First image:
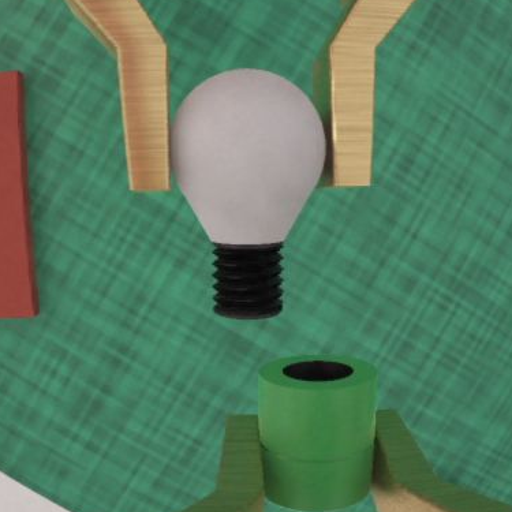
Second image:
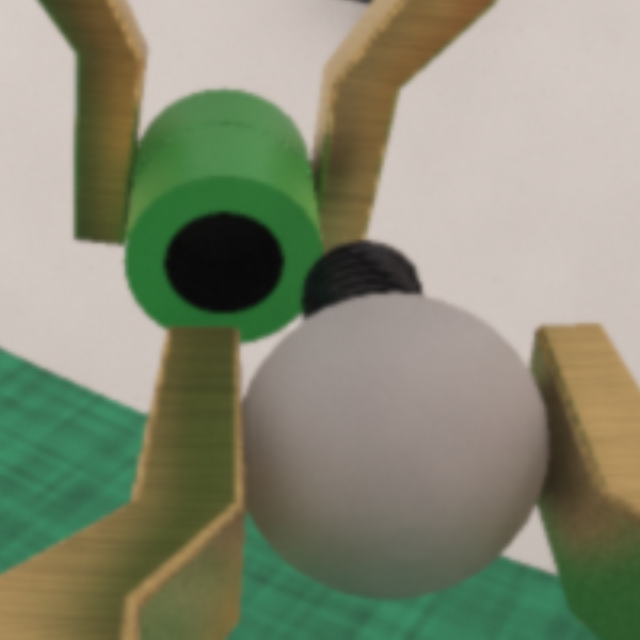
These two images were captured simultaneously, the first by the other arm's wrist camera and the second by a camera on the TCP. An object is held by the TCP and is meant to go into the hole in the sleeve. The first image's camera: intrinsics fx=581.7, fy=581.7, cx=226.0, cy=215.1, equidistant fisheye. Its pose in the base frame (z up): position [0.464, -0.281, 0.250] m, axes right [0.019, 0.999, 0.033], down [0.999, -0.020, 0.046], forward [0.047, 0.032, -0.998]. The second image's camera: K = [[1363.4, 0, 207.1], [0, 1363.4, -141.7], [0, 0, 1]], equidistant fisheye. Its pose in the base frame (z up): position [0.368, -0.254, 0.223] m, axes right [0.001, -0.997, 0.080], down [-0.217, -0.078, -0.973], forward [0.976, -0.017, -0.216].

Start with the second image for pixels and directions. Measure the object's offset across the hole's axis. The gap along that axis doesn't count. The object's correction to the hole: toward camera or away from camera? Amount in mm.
Away from camera, 2.6 mm.

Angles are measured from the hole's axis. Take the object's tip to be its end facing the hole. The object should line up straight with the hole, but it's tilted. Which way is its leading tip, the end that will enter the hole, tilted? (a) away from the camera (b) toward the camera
a

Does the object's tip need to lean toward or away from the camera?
It needs to lean toward the camera.

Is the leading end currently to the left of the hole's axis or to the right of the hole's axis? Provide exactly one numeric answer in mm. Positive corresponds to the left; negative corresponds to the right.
-13.6

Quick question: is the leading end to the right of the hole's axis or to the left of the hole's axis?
Right
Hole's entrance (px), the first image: [318, 370]
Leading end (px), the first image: [248, 311]
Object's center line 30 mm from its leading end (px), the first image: [246, 129]
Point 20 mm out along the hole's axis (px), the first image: [318, 261]
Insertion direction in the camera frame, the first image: [0.02, 1.00, 0.03]
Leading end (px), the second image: [360, 290]
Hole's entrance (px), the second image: [224, 264]
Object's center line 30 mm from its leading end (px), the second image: [395, 467]
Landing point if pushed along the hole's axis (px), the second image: [348, 229]
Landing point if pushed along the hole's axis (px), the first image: [248, 382]
